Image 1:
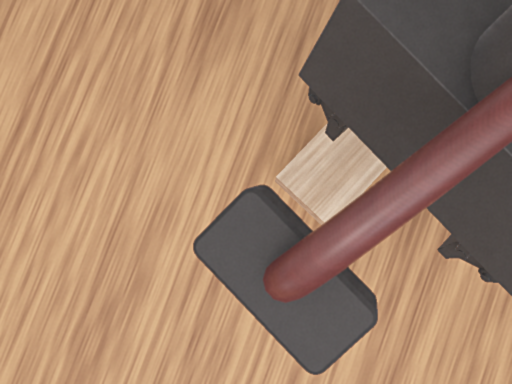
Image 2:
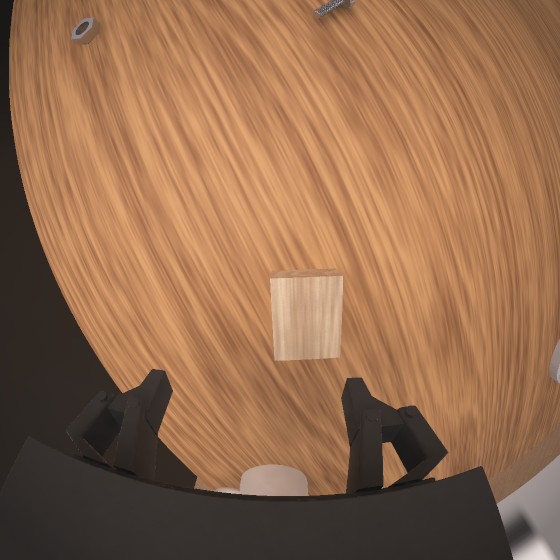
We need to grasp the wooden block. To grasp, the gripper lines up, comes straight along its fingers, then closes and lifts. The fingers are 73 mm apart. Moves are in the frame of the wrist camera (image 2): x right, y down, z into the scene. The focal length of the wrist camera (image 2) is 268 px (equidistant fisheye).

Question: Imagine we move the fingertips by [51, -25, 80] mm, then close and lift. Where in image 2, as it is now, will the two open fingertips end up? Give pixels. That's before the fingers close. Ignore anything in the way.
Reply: [285, 307] and [387, 307]

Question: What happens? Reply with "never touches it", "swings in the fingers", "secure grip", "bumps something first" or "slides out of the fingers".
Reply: bumps something first
